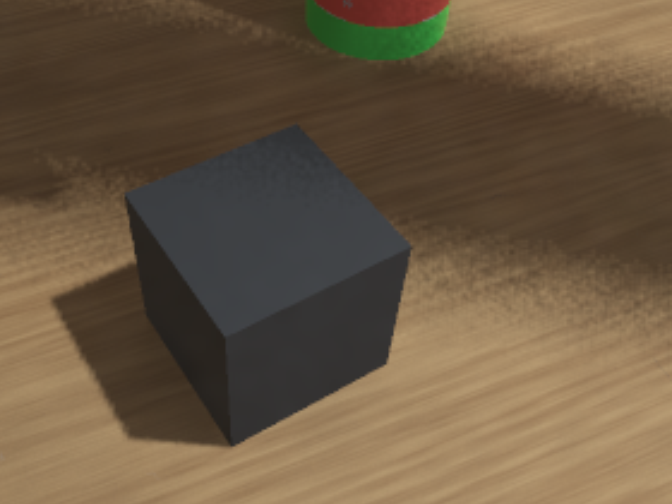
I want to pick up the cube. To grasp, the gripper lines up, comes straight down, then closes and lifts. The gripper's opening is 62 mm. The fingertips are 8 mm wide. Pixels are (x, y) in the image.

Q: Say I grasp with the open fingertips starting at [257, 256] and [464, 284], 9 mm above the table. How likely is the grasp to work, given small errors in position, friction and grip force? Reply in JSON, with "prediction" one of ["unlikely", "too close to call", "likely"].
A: {"prediction": "unlikely"}
